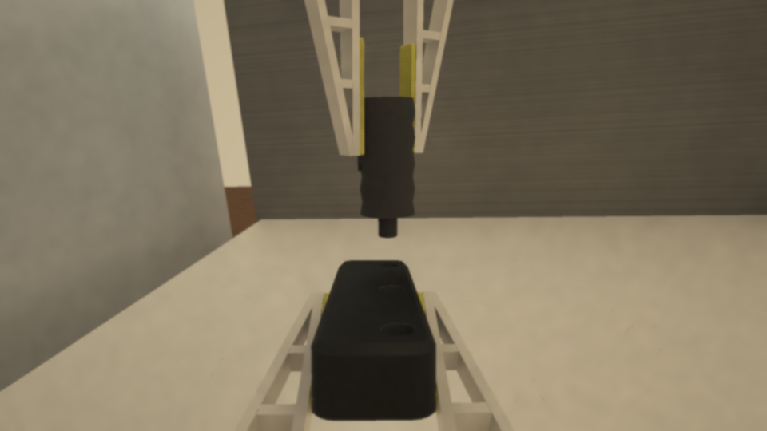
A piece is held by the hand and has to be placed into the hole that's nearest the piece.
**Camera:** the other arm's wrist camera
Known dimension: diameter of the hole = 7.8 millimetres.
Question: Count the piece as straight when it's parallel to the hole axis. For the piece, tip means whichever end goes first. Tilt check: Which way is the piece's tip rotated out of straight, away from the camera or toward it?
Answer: The tip is rotated 6° away from the camera.

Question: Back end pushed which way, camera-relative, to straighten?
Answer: Away from the camera.

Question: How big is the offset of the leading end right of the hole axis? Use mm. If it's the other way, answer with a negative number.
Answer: 0.0

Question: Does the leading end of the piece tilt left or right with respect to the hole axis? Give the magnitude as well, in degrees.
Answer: 0 degrees

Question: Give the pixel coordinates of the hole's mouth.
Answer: [387, 264]

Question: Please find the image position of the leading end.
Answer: [387, 235]

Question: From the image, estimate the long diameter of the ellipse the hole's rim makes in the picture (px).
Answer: 20 px

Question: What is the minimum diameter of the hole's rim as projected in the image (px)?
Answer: 4 px

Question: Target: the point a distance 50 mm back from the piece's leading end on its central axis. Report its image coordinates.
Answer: [386, 101]

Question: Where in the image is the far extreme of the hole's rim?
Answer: [387, 262]

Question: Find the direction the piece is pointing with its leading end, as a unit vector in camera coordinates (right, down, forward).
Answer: [0.01, 0.98, 0.18]

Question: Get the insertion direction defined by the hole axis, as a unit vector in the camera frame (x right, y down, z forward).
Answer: [0.00, 1.00, 0.09]

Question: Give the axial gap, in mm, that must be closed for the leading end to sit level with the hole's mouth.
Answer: 11.2 mm

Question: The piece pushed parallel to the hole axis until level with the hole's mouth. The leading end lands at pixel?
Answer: [387, 264]
